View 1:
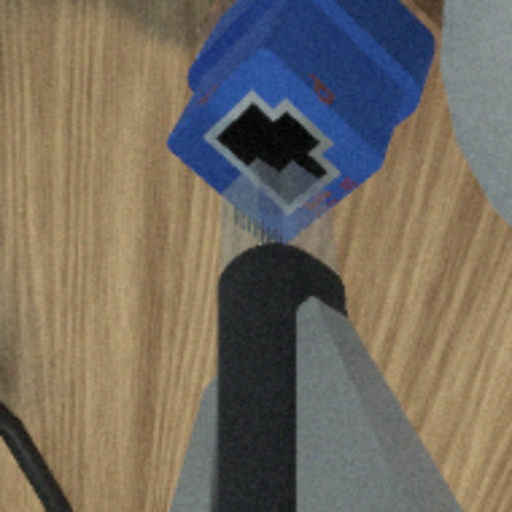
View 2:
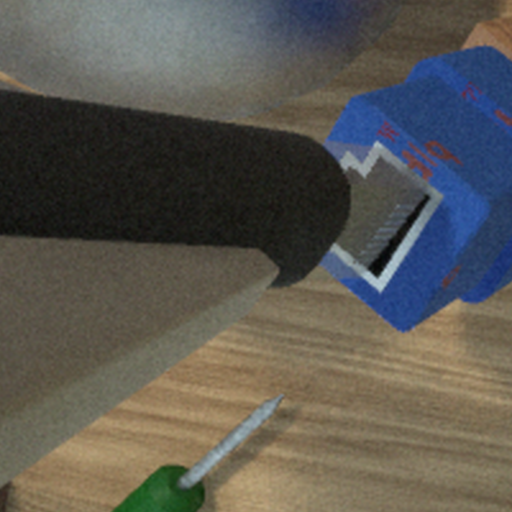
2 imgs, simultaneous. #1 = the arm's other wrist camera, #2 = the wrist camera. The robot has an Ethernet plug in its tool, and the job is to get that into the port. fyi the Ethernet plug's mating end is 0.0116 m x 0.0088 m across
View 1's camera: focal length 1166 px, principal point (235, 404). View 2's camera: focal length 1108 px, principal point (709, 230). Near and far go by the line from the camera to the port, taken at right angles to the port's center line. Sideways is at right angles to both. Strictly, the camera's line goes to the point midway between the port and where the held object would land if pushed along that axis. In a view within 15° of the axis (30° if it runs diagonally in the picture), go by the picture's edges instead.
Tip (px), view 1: (276, 200)
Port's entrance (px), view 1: (271, 154)
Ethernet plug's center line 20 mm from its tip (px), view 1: (282, 319)
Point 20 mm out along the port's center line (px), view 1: (227, 254)
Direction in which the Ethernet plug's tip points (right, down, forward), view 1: [-0.01, -0.74, 0.67]
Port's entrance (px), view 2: (379, 218)
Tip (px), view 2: (373, 212)
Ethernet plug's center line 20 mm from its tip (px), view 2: (250, 209)
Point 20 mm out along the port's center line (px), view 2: (257, 274)
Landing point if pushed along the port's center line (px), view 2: (399, 201)
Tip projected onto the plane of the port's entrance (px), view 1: (286, 177)

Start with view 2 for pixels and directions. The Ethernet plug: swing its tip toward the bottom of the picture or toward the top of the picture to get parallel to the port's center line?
Up

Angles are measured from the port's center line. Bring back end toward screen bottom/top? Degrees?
Toward screen bottom, 13°

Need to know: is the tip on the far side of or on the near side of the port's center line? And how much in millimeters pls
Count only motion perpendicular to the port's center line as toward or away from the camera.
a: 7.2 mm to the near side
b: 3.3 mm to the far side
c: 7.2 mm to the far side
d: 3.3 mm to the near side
d

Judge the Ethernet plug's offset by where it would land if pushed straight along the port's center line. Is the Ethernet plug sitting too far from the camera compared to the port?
No

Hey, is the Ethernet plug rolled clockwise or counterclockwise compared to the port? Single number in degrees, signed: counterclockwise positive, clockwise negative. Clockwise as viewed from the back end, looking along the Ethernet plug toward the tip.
0

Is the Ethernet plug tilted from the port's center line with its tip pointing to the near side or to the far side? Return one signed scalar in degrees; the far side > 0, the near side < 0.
9

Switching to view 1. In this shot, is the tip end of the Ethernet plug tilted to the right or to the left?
It's tilted to the left.

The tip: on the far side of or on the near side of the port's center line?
Far side

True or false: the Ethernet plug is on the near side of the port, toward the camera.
False

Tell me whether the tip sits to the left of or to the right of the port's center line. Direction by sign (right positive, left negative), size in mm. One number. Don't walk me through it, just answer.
2.7
